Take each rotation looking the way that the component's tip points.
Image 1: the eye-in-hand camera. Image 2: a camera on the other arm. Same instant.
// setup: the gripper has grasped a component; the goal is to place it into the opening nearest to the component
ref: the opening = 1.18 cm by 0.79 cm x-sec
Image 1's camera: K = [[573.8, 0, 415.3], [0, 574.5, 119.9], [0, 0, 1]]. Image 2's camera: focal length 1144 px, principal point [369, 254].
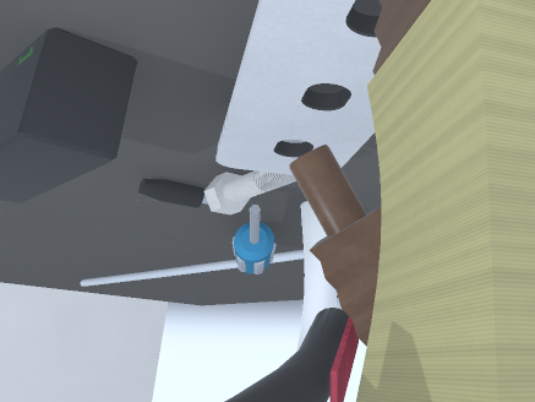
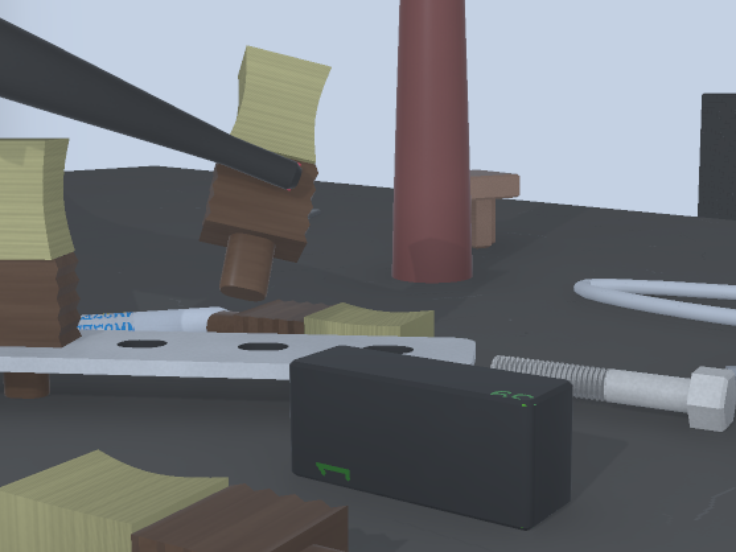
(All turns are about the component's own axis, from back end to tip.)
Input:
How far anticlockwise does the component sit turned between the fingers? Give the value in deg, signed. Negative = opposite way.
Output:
-7
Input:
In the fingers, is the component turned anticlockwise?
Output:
No
